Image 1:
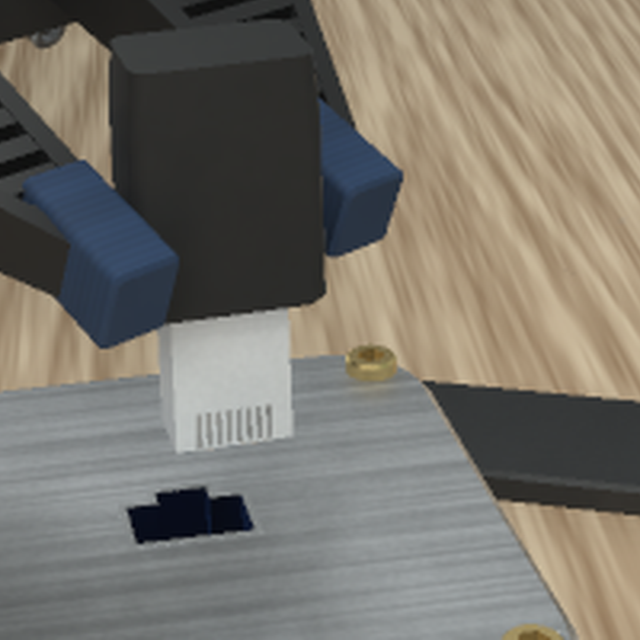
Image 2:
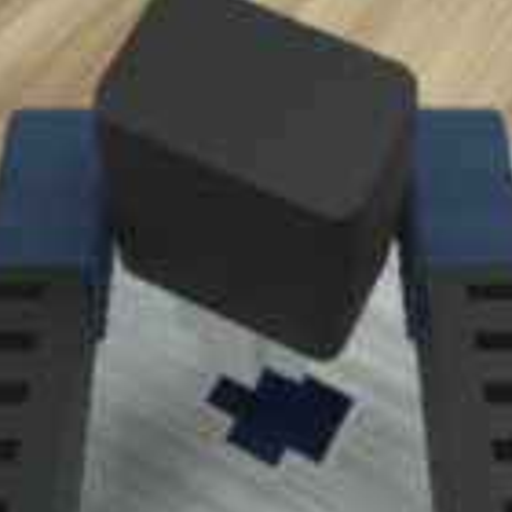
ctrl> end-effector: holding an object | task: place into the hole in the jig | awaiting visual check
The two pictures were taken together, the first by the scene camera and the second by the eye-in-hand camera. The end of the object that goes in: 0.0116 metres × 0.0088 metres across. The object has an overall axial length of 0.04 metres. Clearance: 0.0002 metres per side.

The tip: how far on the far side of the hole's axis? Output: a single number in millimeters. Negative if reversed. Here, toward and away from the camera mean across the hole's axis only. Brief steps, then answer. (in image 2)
Image 2: tip at (255, 320), hole at (280, 400)
Image 1: tip at (226, 430), hole at (189, 518)
Let g be the gap along the axis, d the offset away from image 2's camera, and s the offset to the right in image 2
s ≈ -2.3 mm
In image 2 it looks 6.6 mm out along the axis: 0.28 g + 0.96 d + 0.03 s = 6.6
In image 1 it looks 8.2 mm out along the axis: 0.86 g - 0.41 d - 0.31 s = 8.2
Solving: g = 10.6 mm, d = 3.9 mm
Answer: 3.9
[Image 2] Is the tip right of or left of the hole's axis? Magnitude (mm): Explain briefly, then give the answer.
Tip at (255, 320), hole at (280, 400)
Gap along the axis ≈ 10.6 mm
Pushed straight in, it lands at (256, 359)
Its miss has a component of 24.6 px left
Scale that way ≈ 10.92 px/mm
Offset = 24.6 / 10.92 = 2.3 mm
Answer: Left, 2.3 mm
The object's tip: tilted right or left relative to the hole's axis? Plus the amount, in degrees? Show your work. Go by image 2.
Tip at (255, 320)
30 mm back along its center line: (255, 164)
If it were straight, that would be at (255, 166)
The difference has a component of 0.8 px right
At about 15.07 px/mm, that's 0.8 / 15.07 = 0.1 mm
Its tail end leans asin(0.1 / 30) = 0° that way
Answer: 0°
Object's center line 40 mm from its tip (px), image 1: (210, 45)
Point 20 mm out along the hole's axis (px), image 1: (180, 336)
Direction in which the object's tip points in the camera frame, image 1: [0.06, 0.97, 0.24]
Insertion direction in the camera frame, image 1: [0.06, 0.97, 0.24]
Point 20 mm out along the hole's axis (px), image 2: (283, 326)
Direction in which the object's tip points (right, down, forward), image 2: [0.00, 0.48, 0.88]
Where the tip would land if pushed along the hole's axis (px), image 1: (231, 526)
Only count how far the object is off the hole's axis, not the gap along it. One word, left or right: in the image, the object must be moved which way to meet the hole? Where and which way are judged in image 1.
left
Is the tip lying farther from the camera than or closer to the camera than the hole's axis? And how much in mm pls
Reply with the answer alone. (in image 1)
Closer, 1.7 mm
